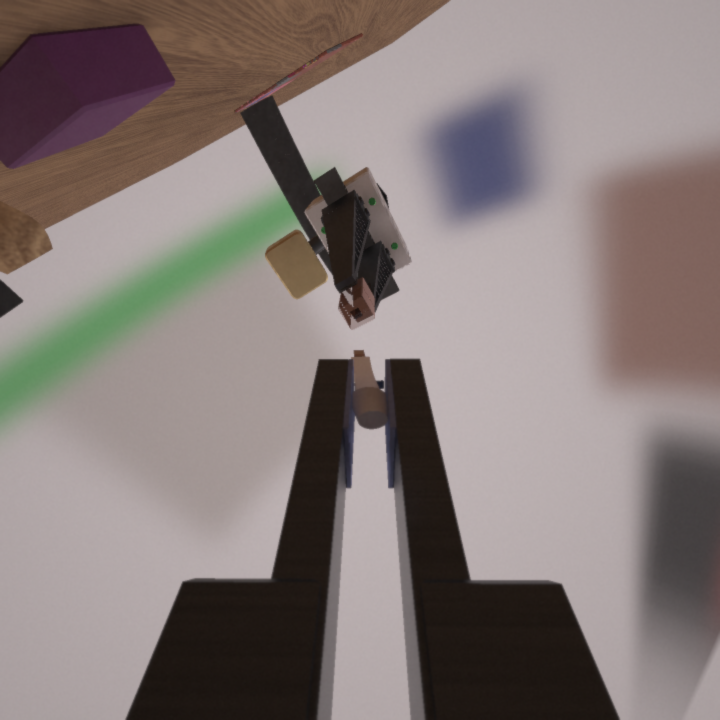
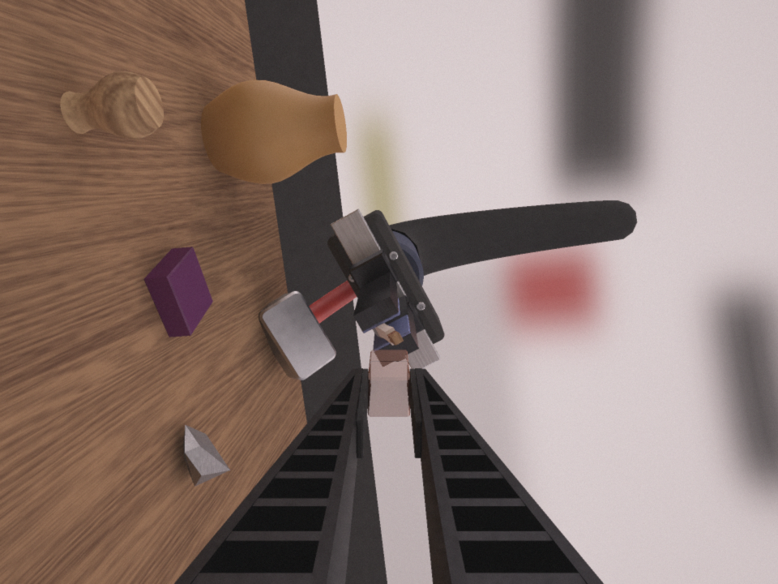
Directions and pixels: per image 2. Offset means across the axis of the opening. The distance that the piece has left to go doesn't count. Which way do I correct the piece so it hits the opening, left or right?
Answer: left
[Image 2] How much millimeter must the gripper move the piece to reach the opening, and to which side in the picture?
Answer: 3.2 mm to the left
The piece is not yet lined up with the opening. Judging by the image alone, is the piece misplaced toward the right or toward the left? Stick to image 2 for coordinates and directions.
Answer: Toward the right
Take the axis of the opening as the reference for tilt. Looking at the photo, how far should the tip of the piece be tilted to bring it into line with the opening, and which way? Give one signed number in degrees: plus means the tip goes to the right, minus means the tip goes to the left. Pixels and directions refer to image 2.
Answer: -10°
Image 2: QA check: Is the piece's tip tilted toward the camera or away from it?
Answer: The tip is tilted 11° toward the camera.
